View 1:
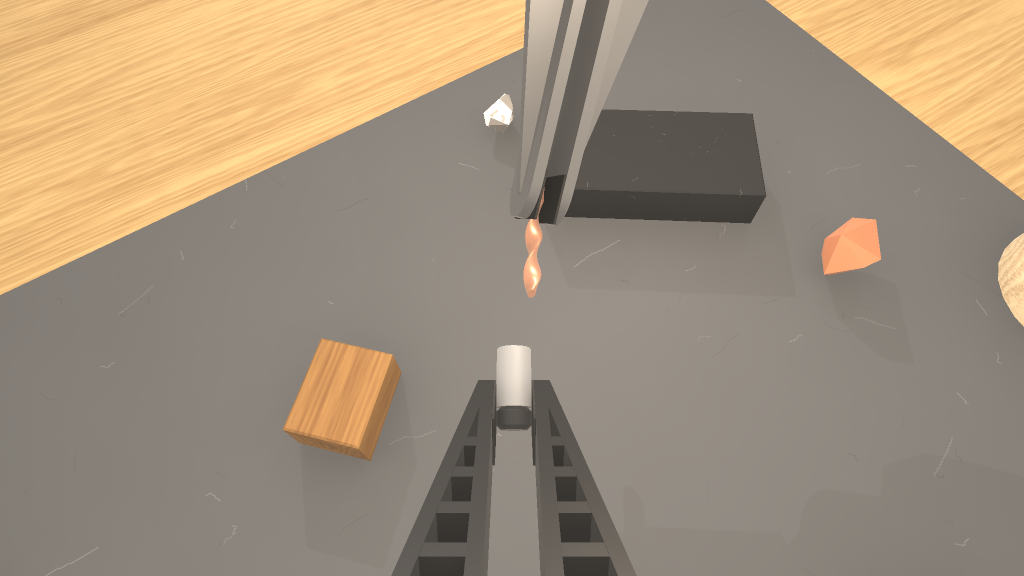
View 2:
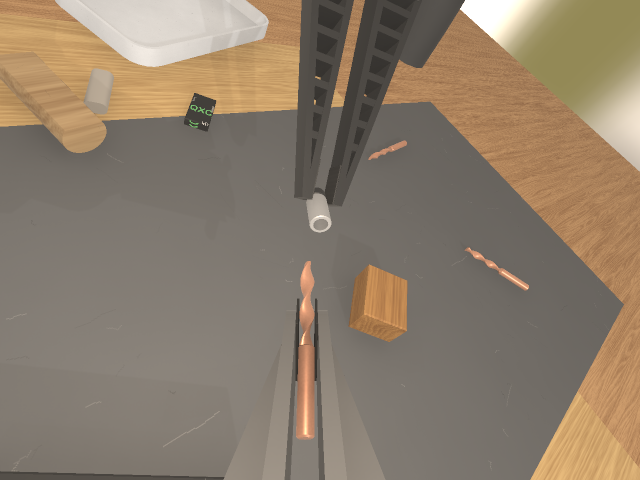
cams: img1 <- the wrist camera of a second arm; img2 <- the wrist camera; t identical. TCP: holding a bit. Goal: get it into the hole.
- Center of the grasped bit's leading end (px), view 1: (531, 293)
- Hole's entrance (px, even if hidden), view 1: (513, 348)
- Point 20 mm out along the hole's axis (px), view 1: (513, 284)
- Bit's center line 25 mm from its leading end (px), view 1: (534, 227)
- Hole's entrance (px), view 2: (320, 224)
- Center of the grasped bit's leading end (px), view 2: (307, 264)
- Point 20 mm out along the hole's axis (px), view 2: (326, 255)
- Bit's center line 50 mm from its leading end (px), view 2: (306, 385)
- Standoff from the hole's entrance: 19.4 mm
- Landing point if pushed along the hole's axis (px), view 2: (303, 234)
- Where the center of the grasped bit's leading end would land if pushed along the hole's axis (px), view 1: (532, 353)

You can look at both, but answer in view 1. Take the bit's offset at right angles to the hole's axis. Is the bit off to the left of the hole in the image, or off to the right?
It's off to the right.

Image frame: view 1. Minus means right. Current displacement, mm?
-5.5 mm

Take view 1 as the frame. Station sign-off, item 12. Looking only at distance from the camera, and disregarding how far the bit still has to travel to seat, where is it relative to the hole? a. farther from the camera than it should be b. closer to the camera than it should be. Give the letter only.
a

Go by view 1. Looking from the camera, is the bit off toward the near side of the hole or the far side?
Far side

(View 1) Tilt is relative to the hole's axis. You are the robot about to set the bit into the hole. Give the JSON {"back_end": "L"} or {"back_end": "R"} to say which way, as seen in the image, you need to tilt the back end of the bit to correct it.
{"back_end": "L"}

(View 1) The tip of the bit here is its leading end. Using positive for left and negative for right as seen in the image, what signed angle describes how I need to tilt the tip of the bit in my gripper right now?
-3°

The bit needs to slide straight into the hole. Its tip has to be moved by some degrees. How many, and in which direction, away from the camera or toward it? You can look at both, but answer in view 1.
10 degrees, away from the camera.

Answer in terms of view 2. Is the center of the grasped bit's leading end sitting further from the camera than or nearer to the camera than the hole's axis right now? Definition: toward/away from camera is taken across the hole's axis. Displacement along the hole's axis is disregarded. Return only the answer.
Further

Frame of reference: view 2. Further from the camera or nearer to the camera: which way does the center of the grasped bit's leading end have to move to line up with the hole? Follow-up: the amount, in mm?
Nearer, 4.3 mm
